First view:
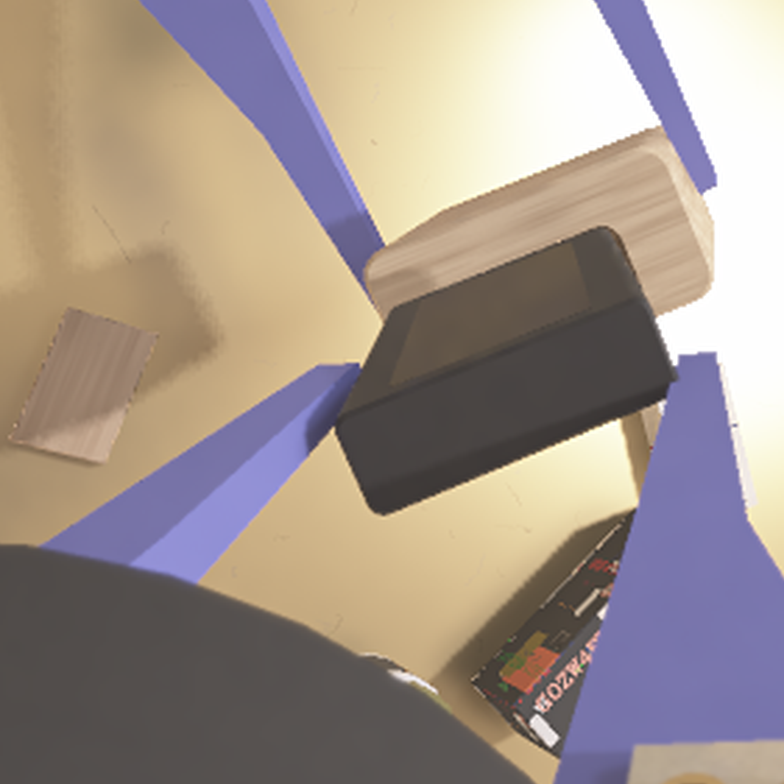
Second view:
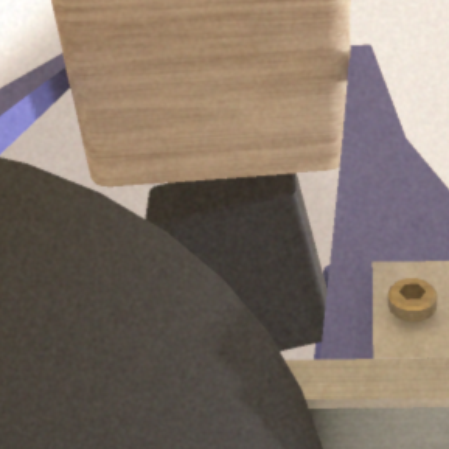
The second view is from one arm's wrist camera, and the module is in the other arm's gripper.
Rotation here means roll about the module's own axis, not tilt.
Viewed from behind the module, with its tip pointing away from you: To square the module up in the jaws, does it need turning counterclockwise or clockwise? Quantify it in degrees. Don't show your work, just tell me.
18 degrees clockwise
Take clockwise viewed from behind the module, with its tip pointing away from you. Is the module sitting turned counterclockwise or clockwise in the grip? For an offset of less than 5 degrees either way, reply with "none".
Counterclockwise
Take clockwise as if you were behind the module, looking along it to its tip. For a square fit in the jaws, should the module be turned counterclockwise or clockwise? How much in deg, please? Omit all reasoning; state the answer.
18 degrees clockwise
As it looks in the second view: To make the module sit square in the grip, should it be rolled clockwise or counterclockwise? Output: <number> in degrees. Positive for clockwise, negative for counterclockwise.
-18
